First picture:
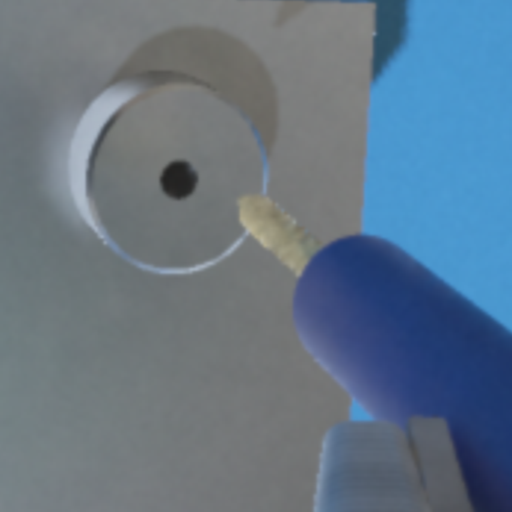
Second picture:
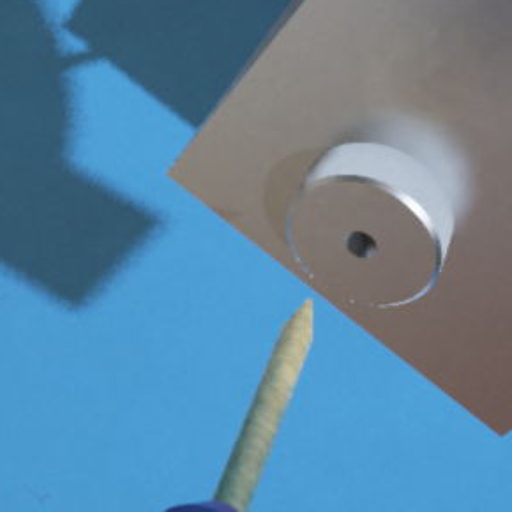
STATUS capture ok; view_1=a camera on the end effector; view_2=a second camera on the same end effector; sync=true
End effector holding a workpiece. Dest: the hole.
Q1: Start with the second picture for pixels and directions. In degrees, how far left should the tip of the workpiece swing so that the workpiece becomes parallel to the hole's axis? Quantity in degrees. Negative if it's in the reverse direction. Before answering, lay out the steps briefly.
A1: Tip at (310, 299)
10 mm back along its center line: (271, 398)
If it were straight, that would be at (265, 395)
The difference has a component of 6.5 px right
At about 14.72 px/mm, that's 6.5 / 14.72 = 0.4 mm
Its tail end leans asin(0.4 / 10) = 2° that way, so its tip points left
Final answer: -2
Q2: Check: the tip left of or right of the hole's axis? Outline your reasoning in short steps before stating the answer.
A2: Tip at (310, 299), hole at (360, 244)
Gap along the axis ≈ 7.9 mm
Pushed straight in, it lands at (339, 236)
Its miss has a component of 22.8 px left
Scale that way ≈ 12.38 px/mm
Offset = 22.8 / 12.38 = 1.8 mm
Final answer: left
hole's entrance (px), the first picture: (179, 179)
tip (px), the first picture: (241, 198)
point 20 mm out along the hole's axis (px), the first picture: (281, 262)
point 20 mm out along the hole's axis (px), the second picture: (280, 429)
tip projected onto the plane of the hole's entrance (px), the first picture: (203, 170)
